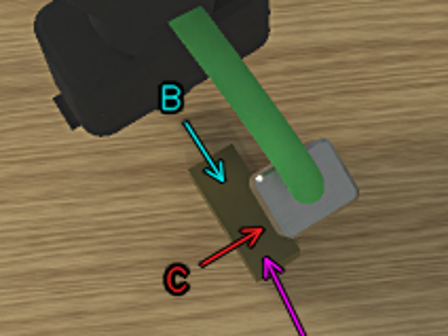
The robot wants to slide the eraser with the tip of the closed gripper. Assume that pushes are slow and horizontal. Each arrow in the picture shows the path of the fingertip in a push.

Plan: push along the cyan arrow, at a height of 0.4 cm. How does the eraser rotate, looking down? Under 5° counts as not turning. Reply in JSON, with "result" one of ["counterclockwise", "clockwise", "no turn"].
{"result": "no turn"}
